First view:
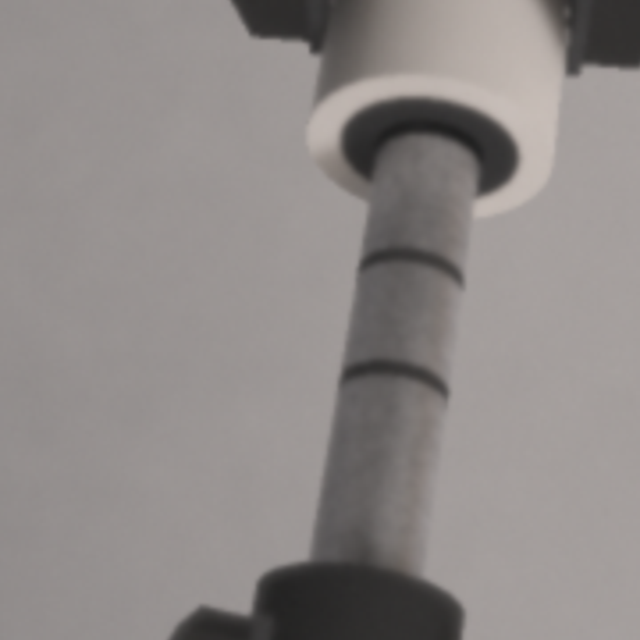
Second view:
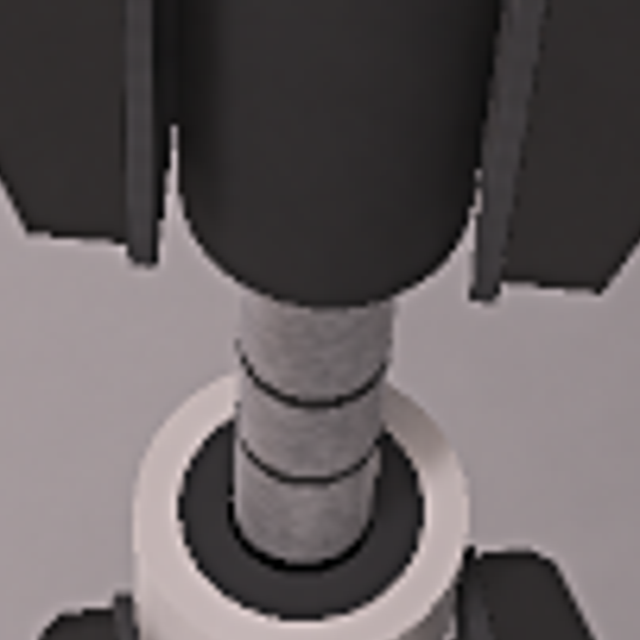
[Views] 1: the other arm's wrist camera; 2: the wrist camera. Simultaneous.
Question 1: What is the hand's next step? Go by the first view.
It's lined up and straight, so push it straight in.

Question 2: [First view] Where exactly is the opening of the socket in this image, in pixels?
(429, 151)

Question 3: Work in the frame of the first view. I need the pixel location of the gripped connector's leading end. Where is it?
(429, 152)

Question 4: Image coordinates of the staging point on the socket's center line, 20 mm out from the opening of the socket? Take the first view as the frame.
(385, 438)

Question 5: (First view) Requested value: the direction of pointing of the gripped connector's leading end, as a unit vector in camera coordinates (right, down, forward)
[0.16, -0.80, 0.58]

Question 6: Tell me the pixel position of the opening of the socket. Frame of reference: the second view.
(301, 508)

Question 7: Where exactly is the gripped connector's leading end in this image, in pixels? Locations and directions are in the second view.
(301, 507)

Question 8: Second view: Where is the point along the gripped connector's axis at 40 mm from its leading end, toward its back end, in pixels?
(337, 38)

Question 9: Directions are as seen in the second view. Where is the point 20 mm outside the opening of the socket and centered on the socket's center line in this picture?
(317, 304)

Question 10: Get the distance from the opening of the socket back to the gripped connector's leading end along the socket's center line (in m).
0.0002 m

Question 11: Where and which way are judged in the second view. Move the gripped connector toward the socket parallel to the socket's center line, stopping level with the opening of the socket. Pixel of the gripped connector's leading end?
(301, 509)

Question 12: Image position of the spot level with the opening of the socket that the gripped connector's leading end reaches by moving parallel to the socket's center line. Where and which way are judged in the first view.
(429, 150)
